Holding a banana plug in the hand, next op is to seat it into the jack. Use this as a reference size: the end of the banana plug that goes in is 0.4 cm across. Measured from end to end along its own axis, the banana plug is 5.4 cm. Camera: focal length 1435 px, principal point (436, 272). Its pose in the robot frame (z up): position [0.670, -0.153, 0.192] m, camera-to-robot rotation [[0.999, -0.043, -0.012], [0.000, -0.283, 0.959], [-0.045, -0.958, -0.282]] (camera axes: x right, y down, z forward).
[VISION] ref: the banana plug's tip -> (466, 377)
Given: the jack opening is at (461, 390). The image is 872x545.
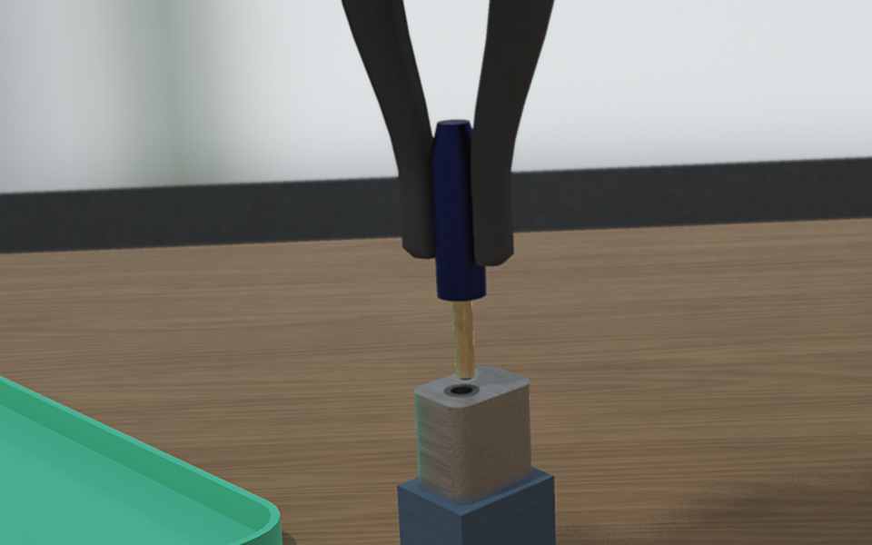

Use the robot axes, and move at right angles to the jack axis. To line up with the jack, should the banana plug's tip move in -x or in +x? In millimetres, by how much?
1.0 mm -x
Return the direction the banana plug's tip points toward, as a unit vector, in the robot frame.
[0.01, -0.03, -1.00]
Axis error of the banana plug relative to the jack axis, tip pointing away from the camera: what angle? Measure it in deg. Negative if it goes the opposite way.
-1
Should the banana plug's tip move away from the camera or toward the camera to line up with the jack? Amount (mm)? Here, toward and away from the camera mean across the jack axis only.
1.7 mm toward
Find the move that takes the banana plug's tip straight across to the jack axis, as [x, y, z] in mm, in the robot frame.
[-1.0, -1.7, 0.0]
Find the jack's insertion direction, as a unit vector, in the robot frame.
[0.00, 0.00, -1.00]
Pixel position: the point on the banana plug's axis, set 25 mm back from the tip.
(460, 261)
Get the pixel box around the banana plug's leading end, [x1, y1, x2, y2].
[459, 375, 472, 380]
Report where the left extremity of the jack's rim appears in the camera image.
(450, 391)
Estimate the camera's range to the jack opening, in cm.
29.8 cm
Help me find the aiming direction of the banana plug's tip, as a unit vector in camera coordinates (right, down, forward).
[0.05, 0.96, 0.26]
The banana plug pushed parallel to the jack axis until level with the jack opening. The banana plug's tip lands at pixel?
(466, 387)
